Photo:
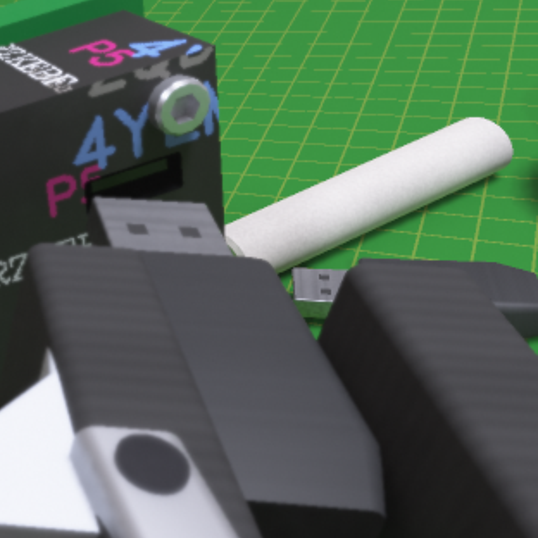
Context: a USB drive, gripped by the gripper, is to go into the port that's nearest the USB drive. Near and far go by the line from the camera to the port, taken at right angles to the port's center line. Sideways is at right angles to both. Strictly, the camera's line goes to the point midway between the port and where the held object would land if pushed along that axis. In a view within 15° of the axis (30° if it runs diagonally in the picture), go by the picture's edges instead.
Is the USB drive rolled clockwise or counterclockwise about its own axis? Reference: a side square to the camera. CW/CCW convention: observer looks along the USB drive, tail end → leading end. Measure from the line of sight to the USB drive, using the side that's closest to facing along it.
clockwise

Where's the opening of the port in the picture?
[133, 184]

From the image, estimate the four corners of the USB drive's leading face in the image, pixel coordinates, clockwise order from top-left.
[92, 196], [205, 202], [195, 235], [84, 228]

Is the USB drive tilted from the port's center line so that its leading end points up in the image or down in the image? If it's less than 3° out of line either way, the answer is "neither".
up

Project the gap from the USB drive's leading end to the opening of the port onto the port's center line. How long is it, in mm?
7 mm

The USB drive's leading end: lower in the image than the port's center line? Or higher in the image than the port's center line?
lower

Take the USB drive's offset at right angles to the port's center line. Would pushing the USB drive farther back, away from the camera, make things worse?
No

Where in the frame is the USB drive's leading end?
[144, 215]

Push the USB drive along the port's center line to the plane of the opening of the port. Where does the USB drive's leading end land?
[108, 191]

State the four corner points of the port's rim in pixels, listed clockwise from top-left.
[83, 182], [181, 150], [183, 187], [87, 218]

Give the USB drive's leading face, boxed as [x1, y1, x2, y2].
[84, 196, 205, 235]

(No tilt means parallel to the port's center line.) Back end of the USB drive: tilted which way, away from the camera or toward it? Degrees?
Toward the camera, 7°

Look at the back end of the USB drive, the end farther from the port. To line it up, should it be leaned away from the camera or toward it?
Away

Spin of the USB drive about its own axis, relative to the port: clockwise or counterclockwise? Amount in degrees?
13° clockwise

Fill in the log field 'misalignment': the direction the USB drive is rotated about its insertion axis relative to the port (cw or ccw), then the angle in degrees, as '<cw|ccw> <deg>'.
cw 13
